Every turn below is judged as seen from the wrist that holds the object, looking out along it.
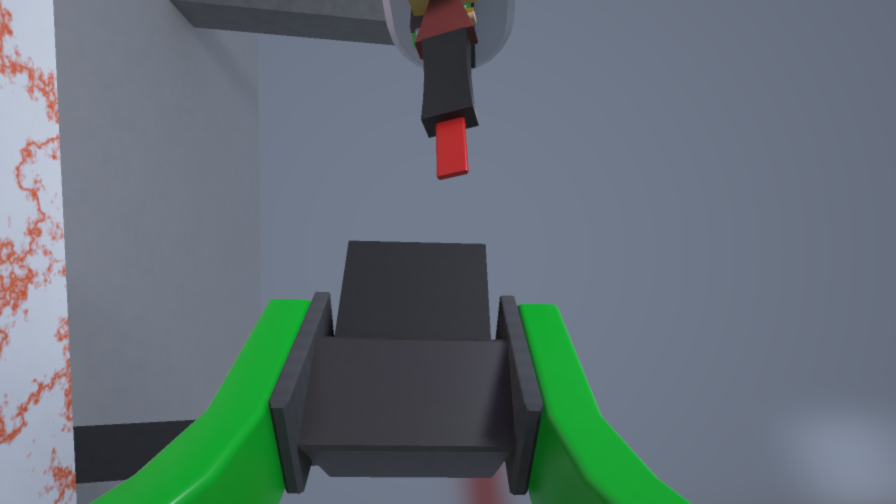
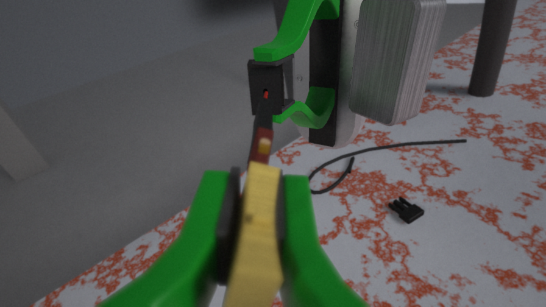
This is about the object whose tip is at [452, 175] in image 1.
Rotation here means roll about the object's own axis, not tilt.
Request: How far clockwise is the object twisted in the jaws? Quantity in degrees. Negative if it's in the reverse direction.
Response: 12

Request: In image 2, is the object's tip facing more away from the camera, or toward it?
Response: Away
